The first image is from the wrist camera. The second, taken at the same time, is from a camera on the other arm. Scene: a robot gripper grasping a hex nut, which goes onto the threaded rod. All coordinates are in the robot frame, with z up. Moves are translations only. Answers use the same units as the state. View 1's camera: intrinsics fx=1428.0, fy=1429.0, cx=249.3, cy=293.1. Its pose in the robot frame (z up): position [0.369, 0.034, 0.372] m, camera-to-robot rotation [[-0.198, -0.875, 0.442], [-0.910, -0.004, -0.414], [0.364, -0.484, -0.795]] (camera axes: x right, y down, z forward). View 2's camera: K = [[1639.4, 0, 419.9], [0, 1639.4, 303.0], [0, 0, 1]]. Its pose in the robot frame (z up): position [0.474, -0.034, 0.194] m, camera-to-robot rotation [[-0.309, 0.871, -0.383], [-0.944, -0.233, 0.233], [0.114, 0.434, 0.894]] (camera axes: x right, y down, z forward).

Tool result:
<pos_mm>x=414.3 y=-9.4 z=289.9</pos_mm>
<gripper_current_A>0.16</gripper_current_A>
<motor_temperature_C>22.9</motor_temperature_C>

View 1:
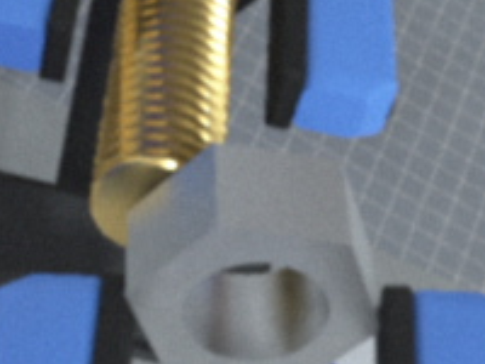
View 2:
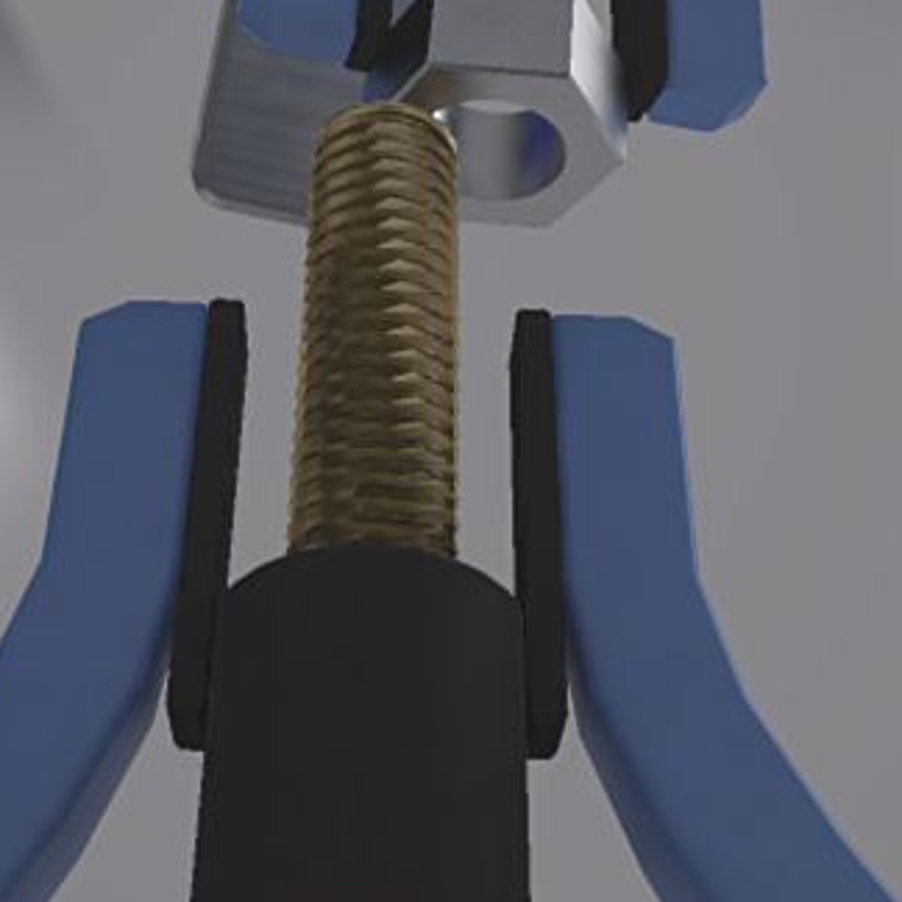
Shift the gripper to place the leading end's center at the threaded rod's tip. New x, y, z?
x=416.9 y=-3.0 z=287.7
